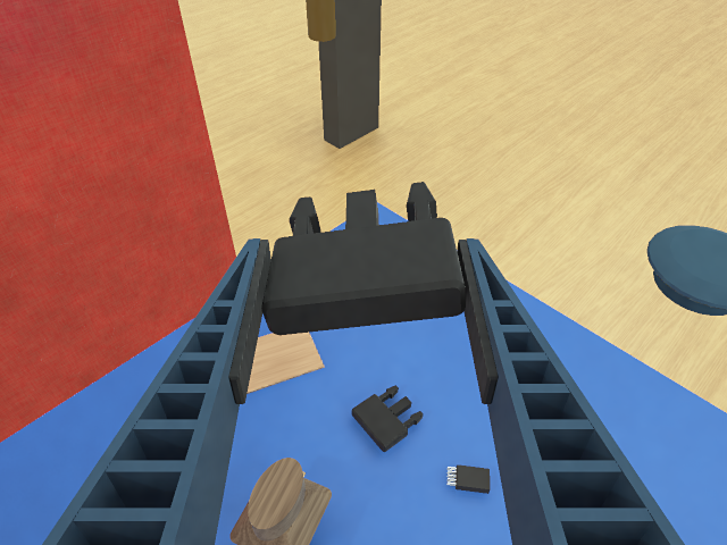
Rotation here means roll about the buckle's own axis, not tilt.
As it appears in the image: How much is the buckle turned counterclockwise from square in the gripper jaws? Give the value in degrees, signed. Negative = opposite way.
8
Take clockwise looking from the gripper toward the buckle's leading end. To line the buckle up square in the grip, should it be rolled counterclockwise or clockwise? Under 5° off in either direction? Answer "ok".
Clockwise
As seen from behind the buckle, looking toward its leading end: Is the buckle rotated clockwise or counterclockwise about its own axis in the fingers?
Counterclockwise
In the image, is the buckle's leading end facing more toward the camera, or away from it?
Away
